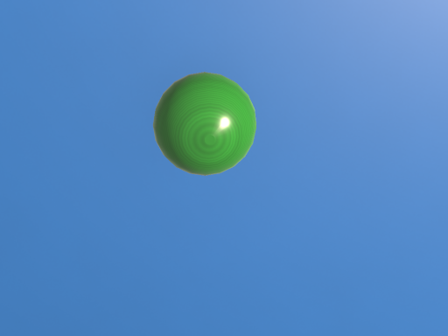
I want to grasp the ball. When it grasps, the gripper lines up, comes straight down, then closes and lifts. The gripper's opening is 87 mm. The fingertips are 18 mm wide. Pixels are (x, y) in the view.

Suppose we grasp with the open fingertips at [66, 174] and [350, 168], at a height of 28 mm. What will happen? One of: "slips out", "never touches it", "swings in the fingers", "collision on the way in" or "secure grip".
slips out
